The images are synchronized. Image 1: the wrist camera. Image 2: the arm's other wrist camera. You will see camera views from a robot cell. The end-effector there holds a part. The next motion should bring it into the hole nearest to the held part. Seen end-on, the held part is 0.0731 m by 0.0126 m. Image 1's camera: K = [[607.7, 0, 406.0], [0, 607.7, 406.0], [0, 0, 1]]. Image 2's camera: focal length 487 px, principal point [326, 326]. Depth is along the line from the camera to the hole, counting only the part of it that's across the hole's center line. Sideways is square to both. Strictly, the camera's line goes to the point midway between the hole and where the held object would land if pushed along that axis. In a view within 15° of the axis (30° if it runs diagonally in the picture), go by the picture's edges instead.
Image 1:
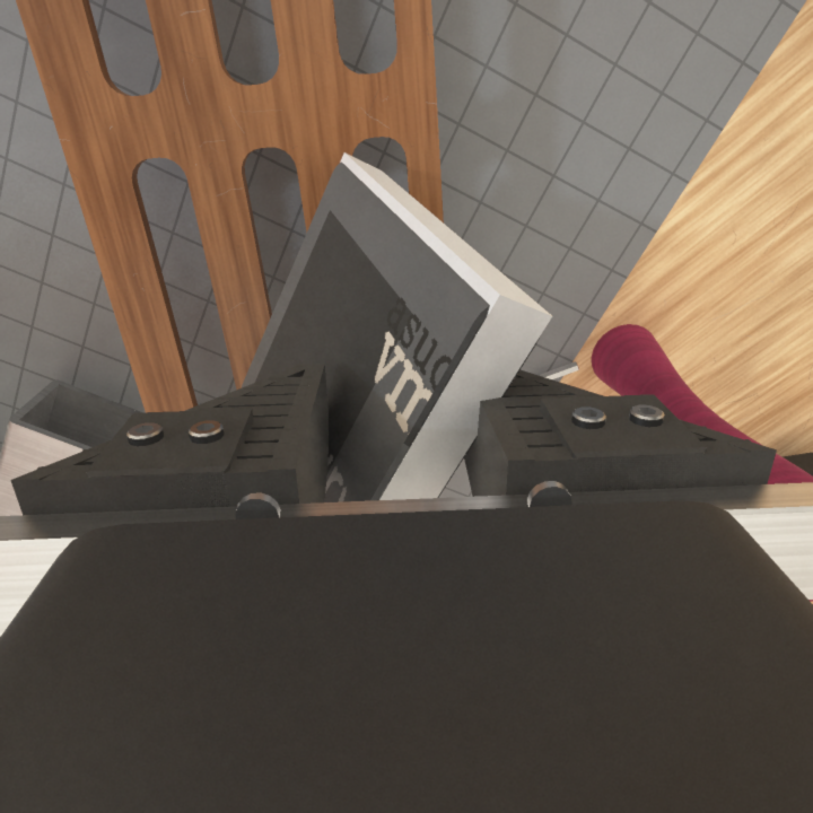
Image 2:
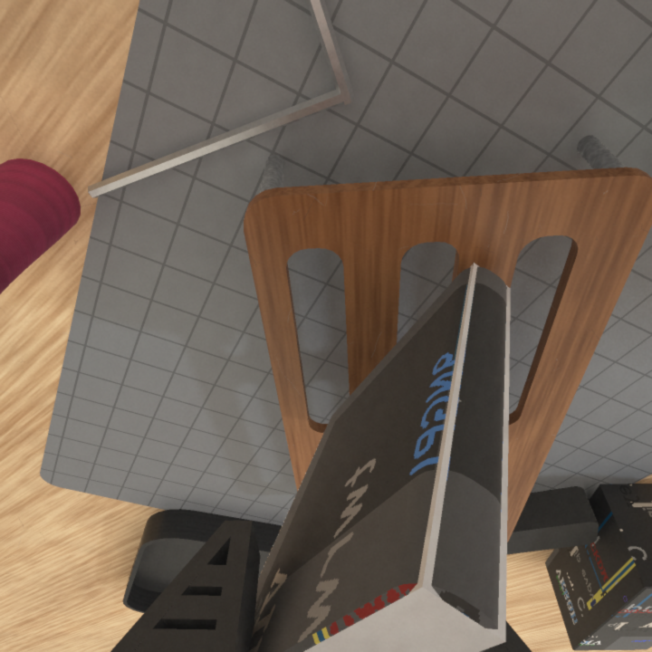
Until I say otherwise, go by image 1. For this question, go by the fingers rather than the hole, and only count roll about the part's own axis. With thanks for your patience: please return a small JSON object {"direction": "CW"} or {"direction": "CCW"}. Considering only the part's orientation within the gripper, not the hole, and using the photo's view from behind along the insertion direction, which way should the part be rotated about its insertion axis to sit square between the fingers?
{"direction": "CCW"}
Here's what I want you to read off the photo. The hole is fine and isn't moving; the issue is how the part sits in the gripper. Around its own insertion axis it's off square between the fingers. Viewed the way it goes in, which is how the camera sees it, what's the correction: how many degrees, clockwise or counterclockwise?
29 degrees counterclockwise
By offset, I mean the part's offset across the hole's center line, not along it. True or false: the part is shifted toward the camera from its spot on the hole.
True
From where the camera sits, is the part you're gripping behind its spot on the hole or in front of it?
In front
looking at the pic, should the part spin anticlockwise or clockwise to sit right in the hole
anticlockwise
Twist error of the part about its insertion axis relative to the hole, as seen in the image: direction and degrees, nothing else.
clockwise 32°
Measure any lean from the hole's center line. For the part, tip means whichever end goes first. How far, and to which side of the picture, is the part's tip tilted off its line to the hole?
21° to the left
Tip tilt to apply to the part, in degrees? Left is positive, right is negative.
-21°
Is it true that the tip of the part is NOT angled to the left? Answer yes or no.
no
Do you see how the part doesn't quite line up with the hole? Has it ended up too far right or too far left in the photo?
It's ended up too far right.
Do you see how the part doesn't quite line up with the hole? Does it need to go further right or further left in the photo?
It needs to go further left.
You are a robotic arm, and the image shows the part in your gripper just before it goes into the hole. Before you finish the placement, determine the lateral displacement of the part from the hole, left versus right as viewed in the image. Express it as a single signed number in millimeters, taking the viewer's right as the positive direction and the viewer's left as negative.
+3.3 mm
